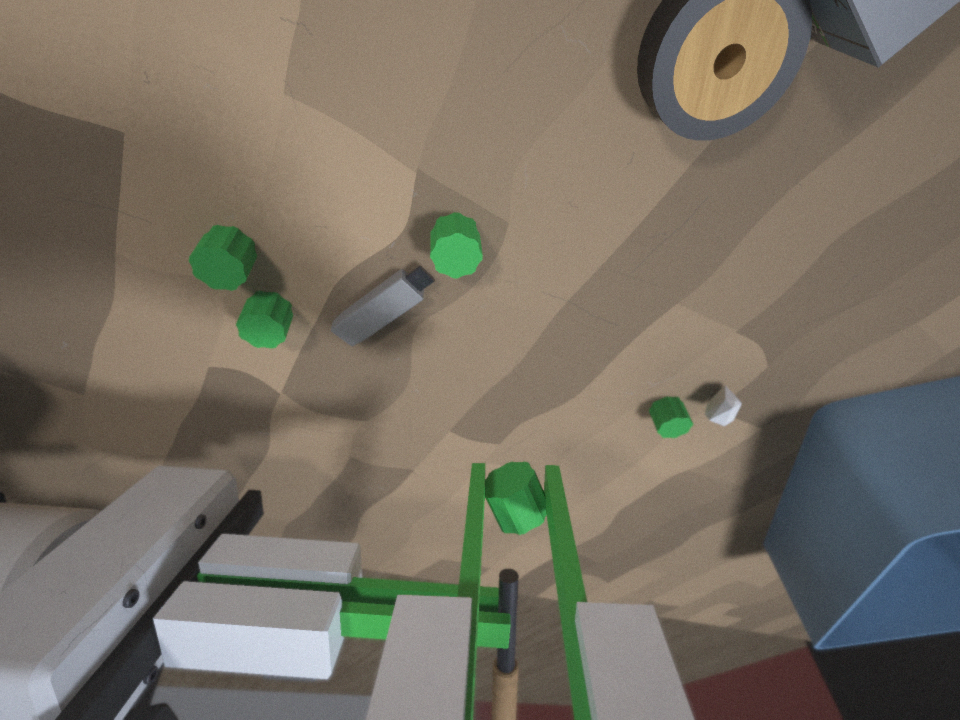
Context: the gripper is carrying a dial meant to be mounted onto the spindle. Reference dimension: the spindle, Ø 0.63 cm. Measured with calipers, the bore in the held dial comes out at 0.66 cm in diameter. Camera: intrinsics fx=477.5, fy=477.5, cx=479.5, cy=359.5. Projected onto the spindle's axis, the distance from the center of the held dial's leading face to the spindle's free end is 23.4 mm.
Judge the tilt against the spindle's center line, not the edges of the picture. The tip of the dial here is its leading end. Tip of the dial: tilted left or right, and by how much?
Right by 22.8°
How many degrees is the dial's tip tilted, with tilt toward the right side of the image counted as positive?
22.8°
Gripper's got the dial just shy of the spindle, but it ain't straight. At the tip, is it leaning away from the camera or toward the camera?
Away
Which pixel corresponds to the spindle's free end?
(508, 575)
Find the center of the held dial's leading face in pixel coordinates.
(523, 514)
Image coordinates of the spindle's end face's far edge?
(509, 568)
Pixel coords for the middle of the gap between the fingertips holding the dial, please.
(514, 477)
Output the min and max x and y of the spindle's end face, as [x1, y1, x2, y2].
[498, 568, 518, 583]
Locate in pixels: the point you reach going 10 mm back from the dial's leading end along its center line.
(511, 488)
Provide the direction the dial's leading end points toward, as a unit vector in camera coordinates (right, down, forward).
[0.38, 0.87, 0.32]
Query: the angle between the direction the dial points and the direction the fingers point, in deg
88.8
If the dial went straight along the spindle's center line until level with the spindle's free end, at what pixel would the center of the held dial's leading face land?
(520, 576)
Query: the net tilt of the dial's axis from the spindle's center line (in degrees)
22.9
